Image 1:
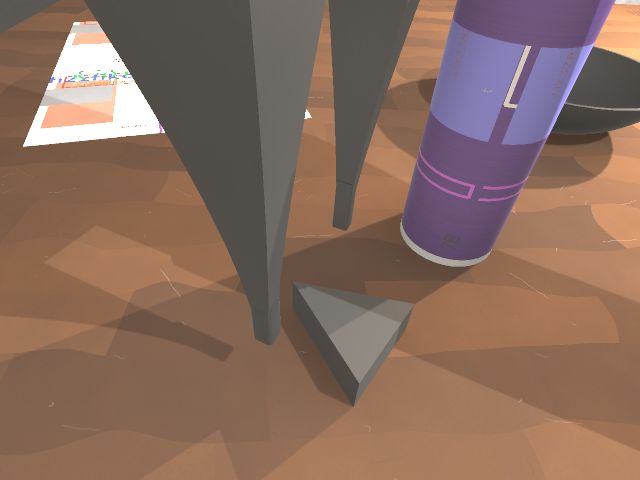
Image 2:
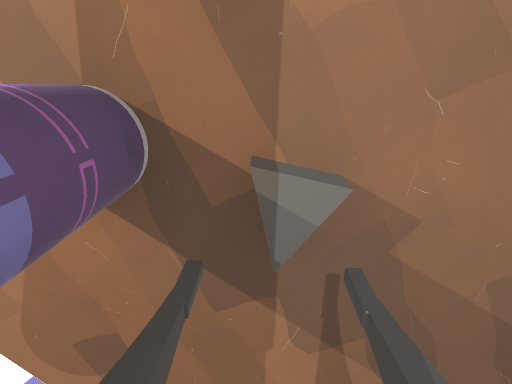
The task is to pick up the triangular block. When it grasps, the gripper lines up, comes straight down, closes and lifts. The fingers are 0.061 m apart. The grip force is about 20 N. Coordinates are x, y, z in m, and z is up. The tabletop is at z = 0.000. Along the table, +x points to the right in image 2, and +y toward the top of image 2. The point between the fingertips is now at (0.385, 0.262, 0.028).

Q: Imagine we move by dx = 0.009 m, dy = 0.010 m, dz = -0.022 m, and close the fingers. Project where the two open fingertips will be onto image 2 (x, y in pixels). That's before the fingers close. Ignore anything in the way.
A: (228, 224) and (352, 230)

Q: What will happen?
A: It's held firmly, and lifts cleanly.
